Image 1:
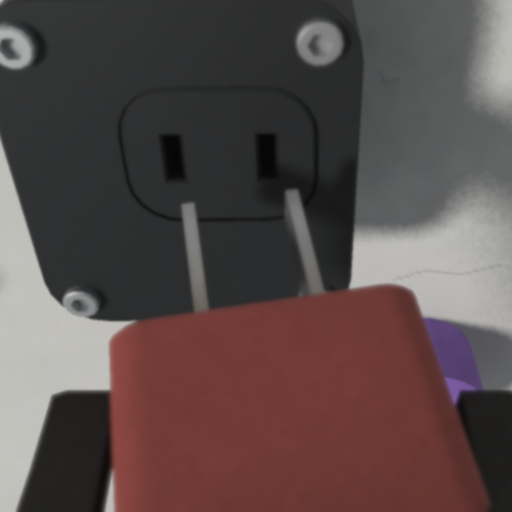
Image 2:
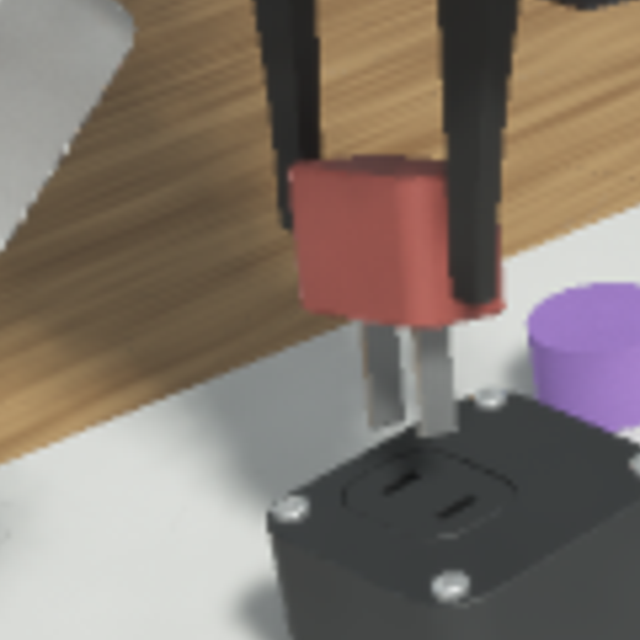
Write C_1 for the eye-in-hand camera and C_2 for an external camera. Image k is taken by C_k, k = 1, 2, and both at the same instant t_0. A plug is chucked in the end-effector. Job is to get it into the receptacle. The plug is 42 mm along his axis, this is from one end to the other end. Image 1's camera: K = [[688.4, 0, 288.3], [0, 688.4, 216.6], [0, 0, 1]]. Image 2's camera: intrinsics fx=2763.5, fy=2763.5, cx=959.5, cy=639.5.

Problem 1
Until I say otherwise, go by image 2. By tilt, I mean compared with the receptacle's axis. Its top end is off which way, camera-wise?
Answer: Away from the camera.
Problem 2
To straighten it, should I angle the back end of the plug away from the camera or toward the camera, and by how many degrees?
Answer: Toward the camera, 17.3 degrees
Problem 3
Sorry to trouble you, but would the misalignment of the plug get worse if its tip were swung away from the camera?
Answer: No
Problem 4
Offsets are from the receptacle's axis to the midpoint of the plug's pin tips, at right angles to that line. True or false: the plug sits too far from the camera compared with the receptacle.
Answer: True
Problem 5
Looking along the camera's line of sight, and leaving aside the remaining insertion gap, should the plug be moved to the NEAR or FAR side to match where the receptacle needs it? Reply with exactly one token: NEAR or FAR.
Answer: NEAR
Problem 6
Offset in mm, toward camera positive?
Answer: -3.5 mm
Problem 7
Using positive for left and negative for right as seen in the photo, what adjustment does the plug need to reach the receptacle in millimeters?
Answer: -0.7 mm
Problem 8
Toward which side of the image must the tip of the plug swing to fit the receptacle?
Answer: Right
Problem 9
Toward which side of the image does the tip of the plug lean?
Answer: Left
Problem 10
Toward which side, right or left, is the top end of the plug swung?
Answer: right
